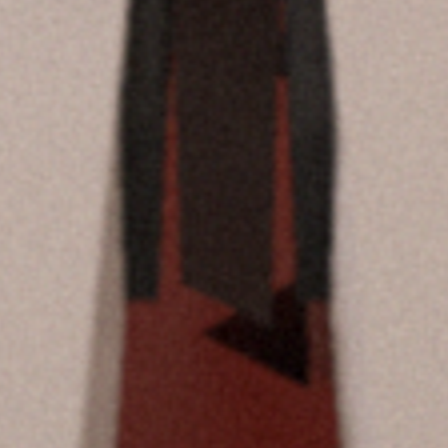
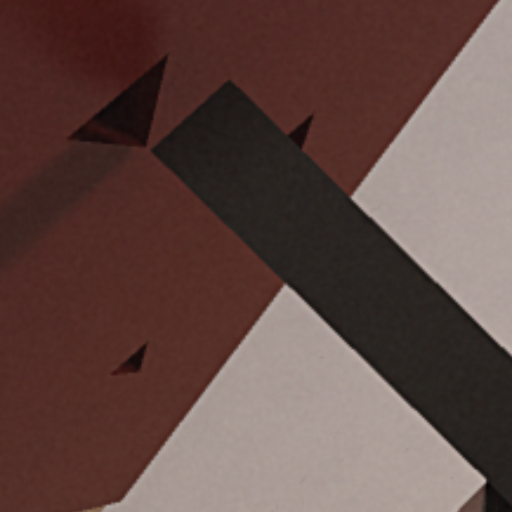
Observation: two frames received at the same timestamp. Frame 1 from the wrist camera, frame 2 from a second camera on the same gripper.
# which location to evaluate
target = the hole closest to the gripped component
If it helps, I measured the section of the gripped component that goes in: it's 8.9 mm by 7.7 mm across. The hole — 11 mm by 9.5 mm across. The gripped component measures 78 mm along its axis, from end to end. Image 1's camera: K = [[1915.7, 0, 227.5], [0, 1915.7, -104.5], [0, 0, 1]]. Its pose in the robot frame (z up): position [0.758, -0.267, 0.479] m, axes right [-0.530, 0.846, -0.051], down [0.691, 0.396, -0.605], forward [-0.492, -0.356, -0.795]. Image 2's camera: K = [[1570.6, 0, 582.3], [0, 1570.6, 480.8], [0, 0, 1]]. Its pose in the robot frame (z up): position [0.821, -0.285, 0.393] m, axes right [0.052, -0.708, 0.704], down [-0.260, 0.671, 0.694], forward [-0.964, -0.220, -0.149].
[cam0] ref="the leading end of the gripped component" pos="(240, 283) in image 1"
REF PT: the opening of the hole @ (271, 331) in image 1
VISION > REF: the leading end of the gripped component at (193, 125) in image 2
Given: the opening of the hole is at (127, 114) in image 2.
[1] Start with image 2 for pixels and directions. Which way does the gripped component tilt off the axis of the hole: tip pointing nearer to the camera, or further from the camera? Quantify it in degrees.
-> Nearer, 9°
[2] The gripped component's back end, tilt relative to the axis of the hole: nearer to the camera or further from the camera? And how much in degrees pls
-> Further, 9°
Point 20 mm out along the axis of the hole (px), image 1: (263, 221)
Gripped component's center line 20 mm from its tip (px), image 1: (241, 134)
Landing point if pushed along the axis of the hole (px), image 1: (242, 304)
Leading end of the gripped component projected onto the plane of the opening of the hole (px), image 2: (161, 93)
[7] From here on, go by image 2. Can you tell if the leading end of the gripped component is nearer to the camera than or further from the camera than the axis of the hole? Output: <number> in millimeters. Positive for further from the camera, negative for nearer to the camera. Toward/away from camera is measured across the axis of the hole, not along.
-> 1.5
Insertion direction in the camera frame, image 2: [-0.70, -0.69, 0.15]
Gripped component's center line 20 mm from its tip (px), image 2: (364, 293)
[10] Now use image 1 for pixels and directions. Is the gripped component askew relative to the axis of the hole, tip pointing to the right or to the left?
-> Left
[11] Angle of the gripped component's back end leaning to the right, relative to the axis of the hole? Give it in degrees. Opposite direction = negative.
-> 4
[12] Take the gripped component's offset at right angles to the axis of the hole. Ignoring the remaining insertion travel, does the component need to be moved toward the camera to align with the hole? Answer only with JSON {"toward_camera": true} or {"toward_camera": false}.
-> {"toward_camera": true}
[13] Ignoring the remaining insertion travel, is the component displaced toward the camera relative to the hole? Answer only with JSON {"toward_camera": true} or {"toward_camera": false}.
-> {"toward_camera": false}
